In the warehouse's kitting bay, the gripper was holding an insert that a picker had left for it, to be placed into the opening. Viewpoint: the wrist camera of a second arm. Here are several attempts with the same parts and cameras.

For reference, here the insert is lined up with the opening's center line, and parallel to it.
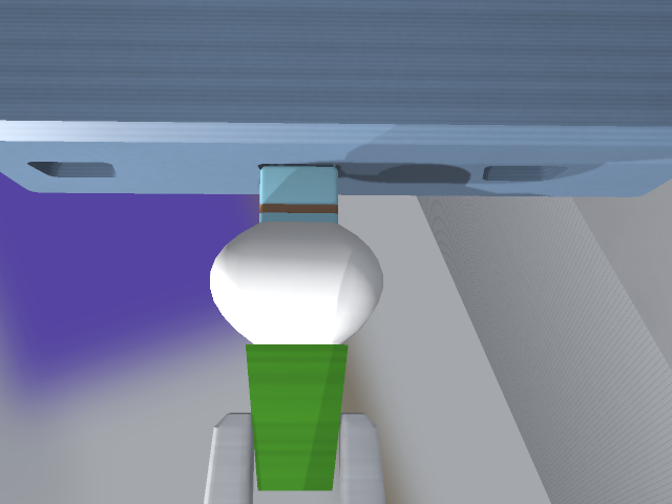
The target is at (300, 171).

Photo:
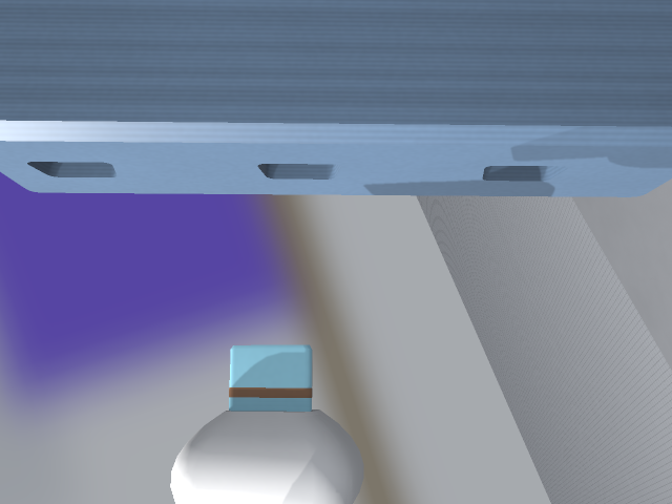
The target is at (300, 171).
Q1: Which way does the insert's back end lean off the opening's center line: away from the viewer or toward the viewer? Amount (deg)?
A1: 0 degrees

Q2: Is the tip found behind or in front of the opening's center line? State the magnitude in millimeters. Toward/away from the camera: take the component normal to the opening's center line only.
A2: In front, 1 mm

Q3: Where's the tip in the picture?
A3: (275, 346)

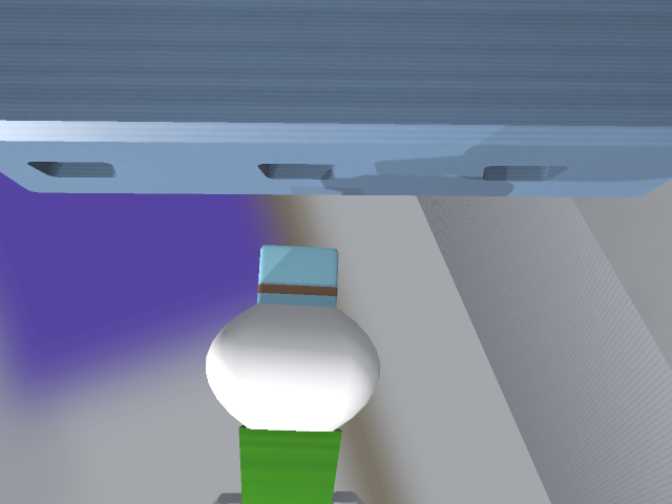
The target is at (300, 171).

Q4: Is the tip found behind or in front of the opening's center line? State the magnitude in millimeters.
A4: Behind, 1 mm

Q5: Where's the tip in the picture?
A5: (300, 250)

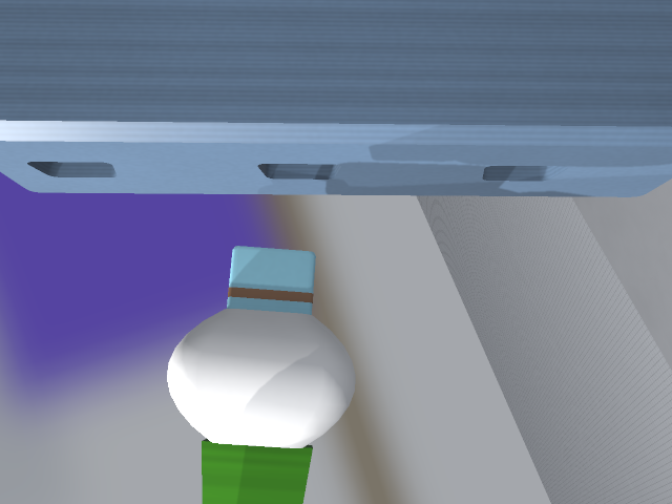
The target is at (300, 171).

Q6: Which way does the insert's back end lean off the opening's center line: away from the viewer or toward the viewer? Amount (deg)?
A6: Toward, 1 degree

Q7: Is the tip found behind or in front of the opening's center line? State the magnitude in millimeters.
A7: In front, 3 mm

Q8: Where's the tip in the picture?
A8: (275, 253)

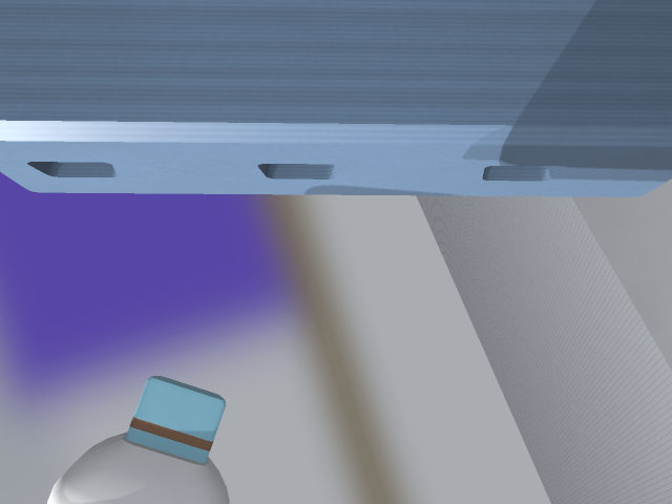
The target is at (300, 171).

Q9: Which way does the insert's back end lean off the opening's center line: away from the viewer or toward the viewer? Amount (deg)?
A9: Away, 5 degrees

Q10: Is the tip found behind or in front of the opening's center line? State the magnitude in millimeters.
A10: Behind, 2 mm

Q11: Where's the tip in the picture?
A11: (189, 387)

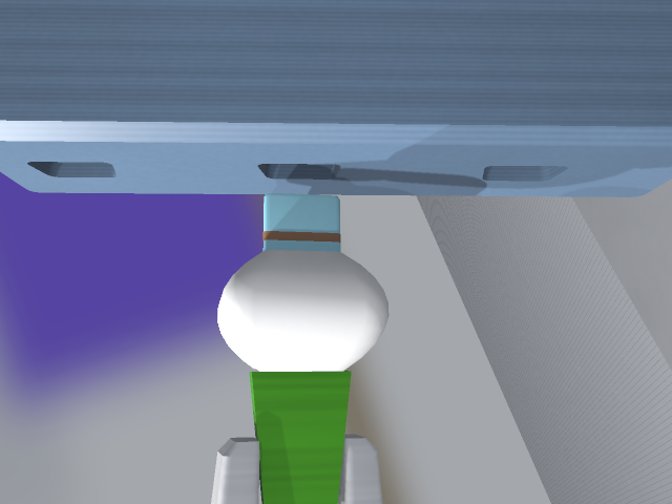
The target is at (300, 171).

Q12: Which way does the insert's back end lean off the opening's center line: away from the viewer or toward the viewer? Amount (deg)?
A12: Away, 2 degrees

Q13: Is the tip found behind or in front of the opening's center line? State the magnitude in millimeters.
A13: Behind, 1 mm

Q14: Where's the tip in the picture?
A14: (300, 199)

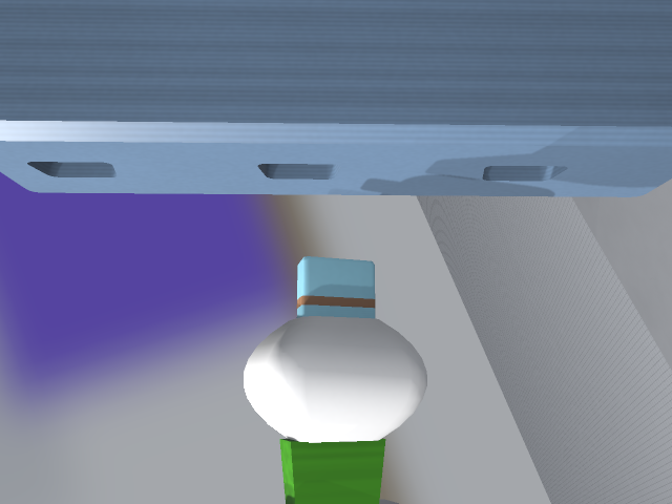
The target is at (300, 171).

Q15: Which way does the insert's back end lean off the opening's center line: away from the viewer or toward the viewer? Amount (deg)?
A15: 0 degrees

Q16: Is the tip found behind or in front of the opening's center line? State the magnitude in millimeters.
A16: Behind, 2 mm

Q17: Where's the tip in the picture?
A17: (333, 262)
